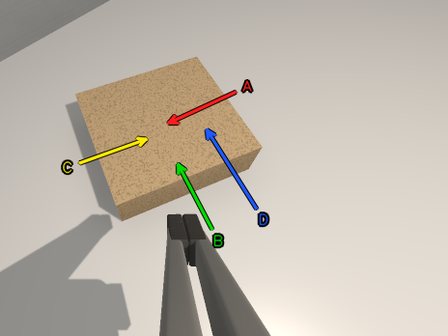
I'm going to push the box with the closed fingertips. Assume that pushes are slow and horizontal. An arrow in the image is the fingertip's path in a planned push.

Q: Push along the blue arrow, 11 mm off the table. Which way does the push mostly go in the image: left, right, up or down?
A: up

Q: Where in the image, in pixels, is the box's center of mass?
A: (162, 131)

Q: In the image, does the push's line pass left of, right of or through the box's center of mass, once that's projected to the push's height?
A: Right of it

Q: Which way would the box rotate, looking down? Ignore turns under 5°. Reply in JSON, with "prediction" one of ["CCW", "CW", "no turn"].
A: {"prediction": "CCW"}
